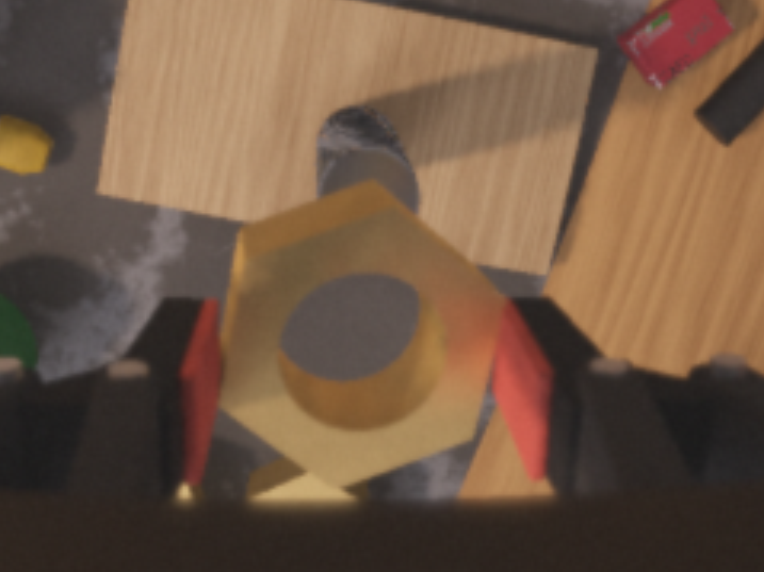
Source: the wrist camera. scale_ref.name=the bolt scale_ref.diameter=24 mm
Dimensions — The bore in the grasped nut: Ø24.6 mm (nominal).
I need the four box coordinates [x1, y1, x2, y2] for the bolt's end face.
[320, 150, 417, 245]
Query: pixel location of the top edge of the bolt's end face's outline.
(369, 150)
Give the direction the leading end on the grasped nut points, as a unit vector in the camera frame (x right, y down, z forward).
[-0.10, -0.15, 0.98]
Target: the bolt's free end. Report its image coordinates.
(368, 198)
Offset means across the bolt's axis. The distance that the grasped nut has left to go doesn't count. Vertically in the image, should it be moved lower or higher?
Higher
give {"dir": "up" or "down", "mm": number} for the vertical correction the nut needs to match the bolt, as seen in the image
{"dir": "up", "mm": 4.4}
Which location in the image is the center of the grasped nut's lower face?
(345, 311)
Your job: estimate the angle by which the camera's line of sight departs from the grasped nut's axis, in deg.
19°
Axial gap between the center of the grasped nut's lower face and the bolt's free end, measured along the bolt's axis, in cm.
Can't tell exactly when looking along the axis: roughly 4.90 to 7.30 cm. A side view would help.
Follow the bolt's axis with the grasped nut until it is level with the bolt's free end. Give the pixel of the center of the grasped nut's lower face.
(337, 217)
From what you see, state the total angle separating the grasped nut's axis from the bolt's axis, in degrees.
6°
